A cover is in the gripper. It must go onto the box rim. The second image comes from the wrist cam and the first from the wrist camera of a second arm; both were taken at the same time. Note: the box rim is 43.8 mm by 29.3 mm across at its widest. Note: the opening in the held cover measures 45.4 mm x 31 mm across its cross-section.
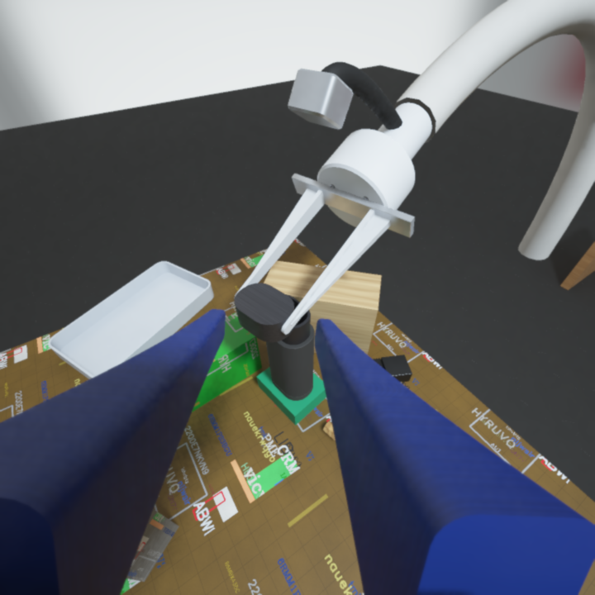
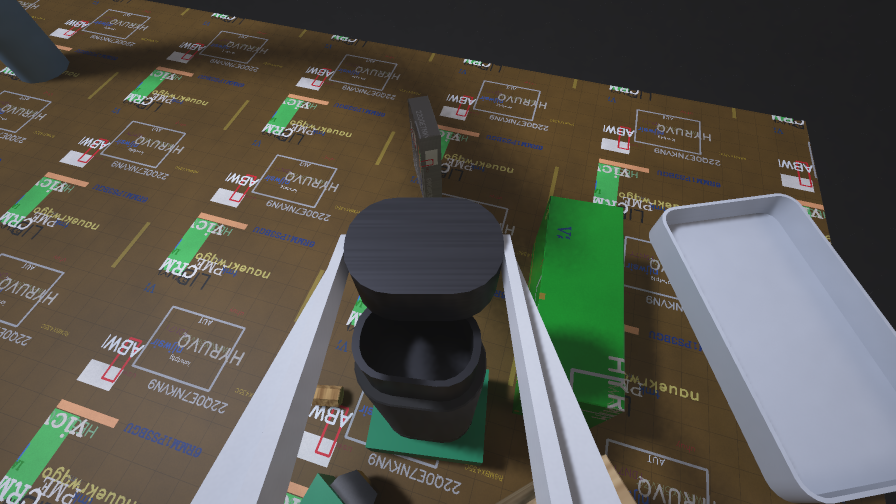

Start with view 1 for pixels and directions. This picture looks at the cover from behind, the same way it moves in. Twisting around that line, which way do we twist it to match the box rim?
Clockwise.
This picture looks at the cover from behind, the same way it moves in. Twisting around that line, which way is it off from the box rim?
Counterclockwise.
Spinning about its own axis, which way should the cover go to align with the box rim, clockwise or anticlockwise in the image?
It should go clockwise.
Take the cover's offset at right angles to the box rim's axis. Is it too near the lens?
Yes
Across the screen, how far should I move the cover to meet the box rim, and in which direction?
18.8 mm to the right
